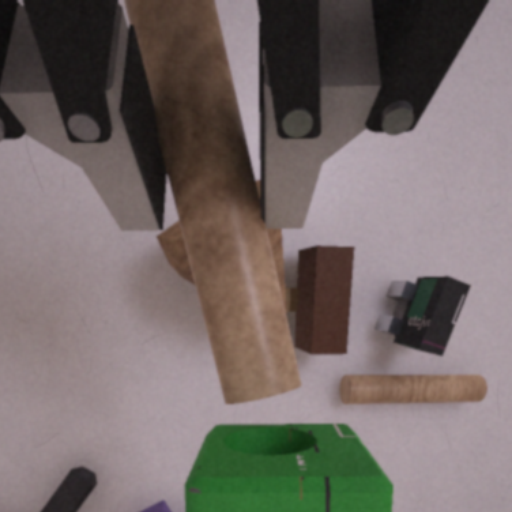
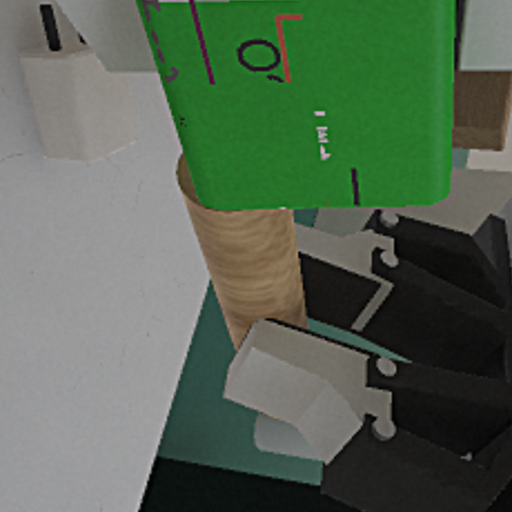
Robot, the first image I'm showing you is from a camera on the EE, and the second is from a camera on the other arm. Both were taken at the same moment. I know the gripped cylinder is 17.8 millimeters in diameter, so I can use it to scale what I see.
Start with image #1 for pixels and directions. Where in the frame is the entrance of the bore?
(270, 439)
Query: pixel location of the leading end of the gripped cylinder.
(263, 394)
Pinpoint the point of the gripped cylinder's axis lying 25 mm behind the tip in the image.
(236, 283)
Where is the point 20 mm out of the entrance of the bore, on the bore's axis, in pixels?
(269, 338)
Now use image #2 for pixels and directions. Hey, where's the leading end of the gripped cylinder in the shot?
(231, 168)
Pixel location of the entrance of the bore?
(309, 136)
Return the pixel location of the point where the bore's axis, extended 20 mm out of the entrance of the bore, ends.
(324, 234)
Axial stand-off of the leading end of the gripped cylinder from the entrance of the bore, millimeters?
6.6 mm
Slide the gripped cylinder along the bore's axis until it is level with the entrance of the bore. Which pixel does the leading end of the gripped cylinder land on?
(222, 133)
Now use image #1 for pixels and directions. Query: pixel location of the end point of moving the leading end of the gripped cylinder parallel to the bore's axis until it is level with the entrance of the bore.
(263, 422)
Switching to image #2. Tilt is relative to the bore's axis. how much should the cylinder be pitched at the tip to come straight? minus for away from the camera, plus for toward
-14°
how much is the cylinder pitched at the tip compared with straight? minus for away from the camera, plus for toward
+14°
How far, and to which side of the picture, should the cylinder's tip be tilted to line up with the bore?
2° to the left
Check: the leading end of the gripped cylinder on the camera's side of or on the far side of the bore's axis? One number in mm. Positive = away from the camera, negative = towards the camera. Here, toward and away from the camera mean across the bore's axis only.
4.5
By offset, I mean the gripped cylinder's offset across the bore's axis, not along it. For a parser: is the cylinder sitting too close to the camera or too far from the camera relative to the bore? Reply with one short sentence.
It is too far from the camera.
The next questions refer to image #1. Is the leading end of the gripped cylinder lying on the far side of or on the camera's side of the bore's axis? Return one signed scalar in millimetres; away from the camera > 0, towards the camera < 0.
13.8
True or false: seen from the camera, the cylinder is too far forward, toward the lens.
False
